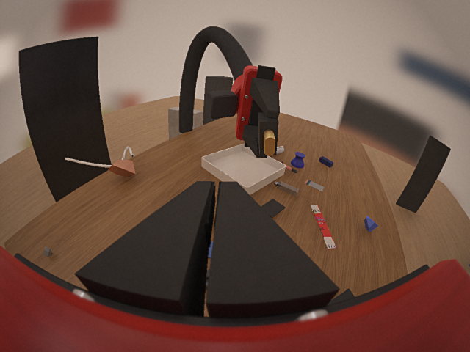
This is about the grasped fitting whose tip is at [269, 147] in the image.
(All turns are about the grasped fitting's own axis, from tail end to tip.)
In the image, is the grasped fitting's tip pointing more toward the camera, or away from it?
Toward
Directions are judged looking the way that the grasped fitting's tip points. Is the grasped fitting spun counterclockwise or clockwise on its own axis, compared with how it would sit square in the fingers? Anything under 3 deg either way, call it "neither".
Clockwise
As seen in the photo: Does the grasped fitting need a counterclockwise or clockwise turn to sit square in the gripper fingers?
Clockwise
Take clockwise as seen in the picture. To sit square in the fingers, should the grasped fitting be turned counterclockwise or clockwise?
Clockwise
